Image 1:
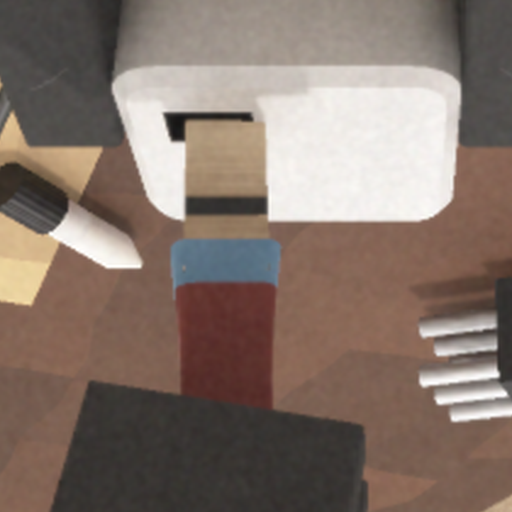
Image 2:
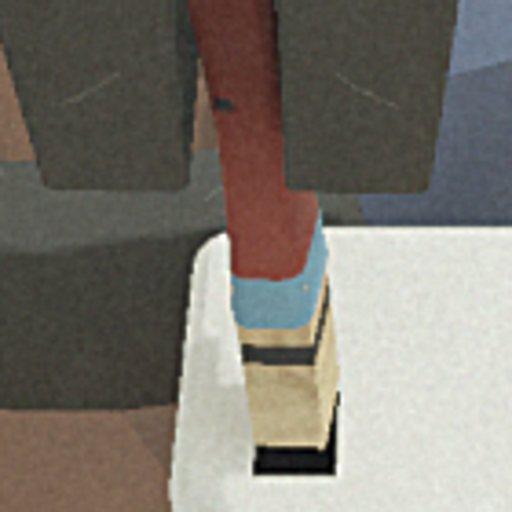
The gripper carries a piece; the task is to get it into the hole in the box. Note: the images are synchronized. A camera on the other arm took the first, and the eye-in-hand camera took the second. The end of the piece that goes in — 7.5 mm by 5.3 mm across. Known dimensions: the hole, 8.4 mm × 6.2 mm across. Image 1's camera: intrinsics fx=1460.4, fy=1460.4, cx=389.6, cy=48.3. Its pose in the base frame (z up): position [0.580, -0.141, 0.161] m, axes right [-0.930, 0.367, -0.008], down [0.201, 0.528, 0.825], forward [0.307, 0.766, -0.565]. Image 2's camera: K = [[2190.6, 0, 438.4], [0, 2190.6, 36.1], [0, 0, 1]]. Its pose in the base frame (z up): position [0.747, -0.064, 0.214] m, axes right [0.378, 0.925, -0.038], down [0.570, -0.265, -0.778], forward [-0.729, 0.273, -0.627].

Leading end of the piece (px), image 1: (224, 135)
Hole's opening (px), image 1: (210, 127)
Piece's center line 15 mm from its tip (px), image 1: (225, 277)
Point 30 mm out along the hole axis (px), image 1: (188, 440)
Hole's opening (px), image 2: (296, 433)
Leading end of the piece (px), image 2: (298, 411)
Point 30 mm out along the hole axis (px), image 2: (288, 130)
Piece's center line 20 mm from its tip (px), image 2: (269, 204)
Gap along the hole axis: 0.8 mm
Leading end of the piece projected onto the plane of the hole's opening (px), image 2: (298, 419)
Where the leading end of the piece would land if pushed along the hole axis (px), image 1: (225, 127)
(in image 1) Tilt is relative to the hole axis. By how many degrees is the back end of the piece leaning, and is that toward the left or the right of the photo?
3°, toward the right.
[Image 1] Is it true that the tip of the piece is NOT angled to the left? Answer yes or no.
no
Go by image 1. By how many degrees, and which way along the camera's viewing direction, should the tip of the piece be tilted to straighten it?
5° toward the camera
